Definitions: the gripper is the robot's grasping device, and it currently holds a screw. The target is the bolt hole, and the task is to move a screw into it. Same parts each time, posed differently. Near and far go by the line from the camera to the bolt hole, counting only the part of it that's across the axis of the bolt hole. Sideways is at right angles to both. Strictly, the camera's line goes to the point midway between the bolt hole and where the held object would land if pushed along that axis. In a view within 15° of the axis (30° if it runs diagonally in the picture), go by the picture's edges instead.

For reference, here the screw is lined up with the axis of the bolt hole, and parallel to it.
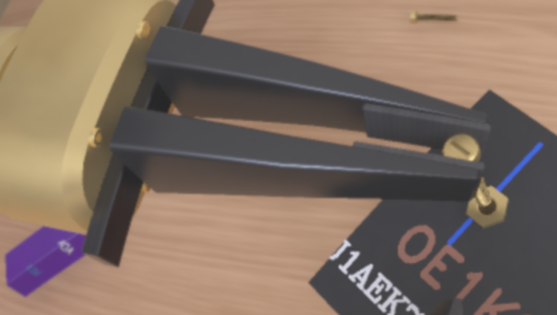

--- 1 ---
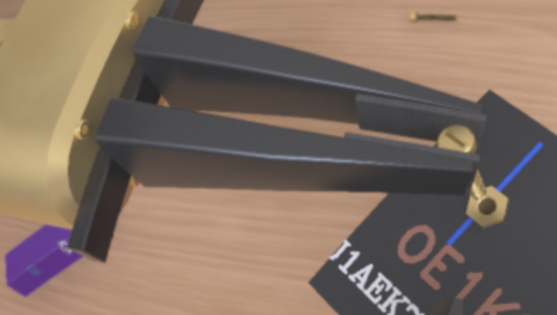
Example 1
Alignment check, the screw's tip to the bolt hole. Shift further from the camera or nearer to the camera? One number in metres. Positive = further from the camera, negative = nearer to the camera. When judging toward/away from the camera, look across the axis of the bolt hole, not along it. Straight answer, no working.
0.0001
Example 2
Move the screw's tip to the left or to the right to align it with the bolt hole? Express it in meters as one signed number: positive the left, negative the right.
-0.0005
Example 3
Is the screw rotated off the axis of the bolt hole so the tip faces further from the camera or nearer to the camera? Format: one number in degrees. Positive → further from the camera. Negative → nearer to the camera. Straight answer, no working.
0

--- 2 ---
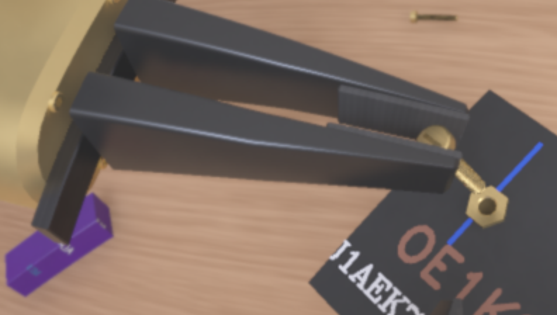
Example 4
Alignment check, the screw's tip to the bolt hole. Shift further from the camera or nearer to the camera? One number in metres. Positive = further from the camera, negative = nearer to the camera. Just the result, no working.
-0.0016

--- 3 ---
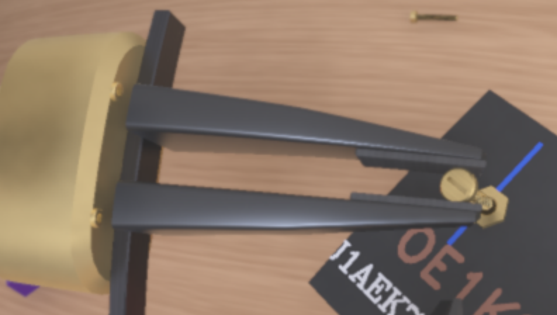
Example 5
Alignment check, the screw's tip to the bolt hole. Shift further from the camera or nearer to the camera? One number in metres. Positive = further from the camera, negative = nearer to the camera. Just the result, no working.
0.0003
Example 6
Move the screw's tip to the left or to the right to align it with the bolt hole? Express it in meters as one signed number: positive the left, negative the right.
-0.0002
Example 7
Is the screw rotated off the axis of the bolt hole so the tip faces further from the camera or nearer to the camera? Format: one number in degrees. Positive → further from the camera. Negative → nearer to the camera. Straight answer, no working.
12

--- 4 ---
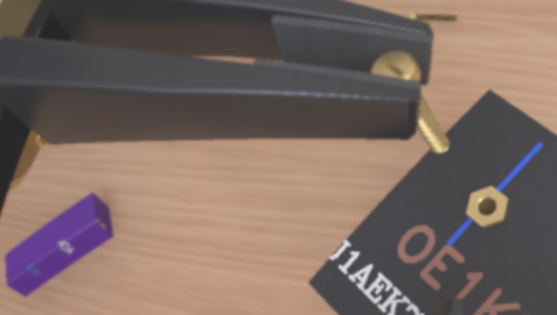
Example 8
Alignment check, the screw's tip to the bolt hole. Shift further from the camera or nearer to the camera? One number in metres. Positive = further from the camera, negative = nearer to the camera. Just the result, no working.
0.0001
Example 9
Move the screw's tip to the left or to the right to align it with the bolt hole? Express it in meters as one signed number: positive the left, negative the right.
-0.0041

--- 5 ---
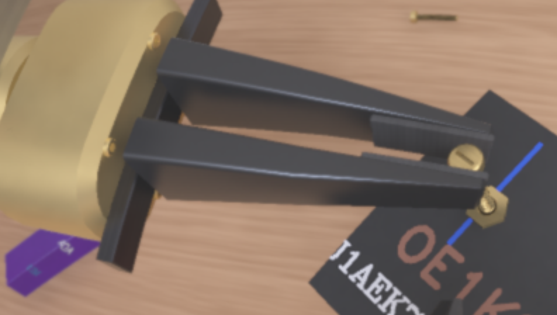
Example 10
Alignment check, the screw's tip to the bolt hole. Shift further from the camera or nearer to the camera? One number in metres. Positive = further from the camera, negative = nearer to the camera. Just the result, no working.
0.0001
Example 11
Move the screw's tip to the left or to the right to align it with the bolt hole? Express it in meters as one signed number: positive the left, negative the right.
0.0001
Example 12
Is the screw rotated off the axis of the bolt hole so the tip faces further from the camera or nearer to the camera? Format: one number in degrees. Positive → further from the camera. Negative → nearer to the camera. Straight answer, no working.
0

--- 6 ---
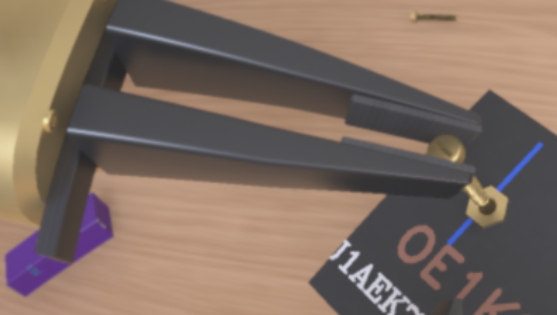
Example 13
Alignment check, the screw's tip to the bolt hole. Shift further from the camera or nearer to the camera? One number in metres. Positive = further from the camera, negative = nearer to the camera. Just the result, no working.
0.0010
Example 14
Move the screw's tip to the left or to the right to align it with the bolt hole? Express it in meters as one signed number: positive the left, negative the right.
-0.0007

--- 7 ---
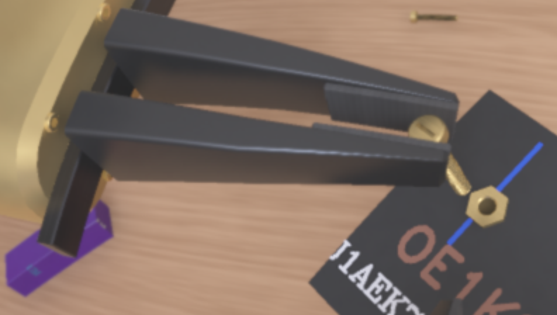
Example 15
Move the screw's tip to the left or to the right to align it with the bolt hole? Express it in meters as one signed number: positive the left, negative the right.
-0.0042
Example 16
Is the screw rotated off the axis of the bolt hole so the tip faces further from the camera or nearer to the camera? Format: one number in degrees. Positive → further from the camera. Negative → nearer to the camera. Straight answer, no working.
-2
